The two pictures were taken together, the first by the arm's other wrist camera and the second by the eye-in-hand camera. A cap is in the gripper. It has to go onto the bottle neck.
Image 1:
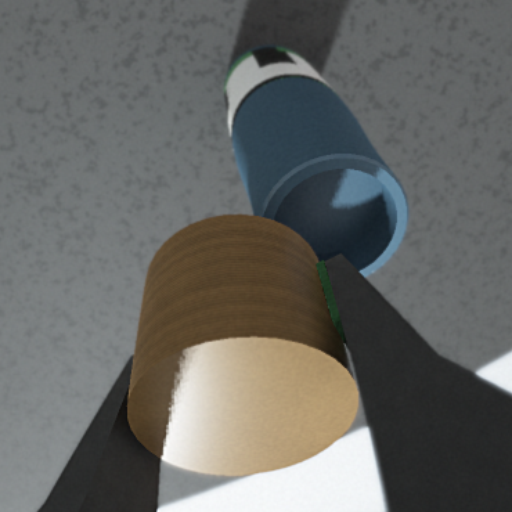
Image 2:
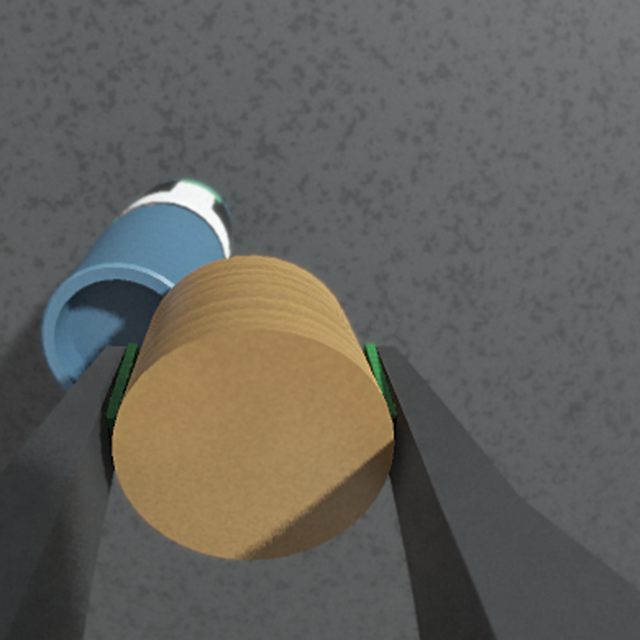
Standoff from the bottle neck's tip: 3.5 mm
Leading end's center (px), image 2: (249,354)
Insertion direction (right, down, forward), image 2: [-0.01, -0.36, 0.93]
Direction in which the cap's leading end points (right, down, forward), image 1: [-0.05, -0.61, 0.79]
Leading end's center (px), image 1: (234,290)
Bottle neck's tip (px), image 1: (336,227)
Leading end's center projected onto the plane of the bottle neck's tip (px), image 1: (233,279)
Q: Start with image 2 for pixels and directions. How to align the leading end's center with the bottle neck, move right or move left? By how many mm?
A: Left, 21.5 mm
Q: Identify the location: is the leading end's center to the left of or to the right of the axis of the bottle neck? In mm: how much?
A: Right, 21.5 mm
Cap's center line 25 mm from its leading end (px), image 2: (253,438)
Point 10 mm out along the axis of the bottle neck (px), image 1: (350,258)
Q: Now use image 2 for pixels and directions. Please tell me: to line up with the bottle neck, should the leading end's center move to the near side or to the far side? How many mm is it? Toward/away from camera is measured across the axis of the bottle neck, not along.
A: Far side, 6.2 mm
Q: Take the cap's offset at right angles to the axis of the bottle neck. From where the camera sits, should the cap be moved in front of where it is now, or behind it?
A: behind
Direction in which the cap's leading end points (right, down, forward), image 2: [-0.02, -0.37, 0.93]
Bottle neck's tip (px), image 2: (120,346)
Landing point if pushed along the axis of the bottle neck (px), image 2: (249,345)
